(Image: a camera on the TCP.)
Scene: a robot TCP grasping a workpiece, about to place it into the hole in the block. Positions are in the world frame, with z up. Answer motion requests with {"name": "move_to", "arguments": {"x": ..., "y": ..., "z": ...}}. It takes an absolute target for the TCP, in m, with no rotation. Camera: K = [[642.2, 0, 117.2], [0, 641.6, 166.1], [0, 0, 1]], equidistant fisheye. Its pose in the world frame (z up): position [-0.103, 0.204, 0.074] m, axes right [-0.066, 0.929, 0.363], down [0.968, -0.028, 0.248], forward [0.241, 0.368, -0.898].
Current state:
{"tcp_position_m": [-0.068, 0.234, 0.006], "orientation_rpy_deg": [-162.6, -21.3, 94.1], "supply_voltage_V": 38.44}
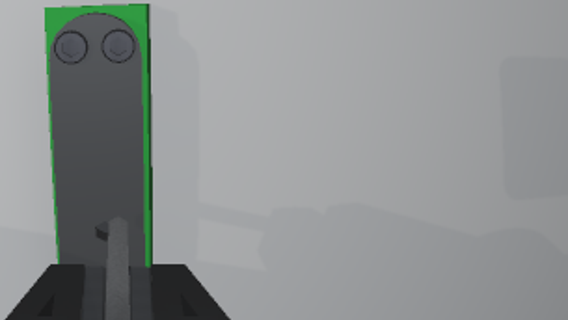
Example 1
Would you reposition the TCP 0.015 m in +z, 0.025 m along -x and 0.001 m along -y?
{"name": "move_to", "arguments": {"x": -0.093, "y": 0.233, "z": 0.021}}
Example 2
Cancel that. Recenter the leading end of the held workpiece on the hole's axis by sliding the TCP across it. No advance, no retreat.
{"name": "move_to", "arguments": {"x": -0.064, "y": 0.232, "z": 0.005}}
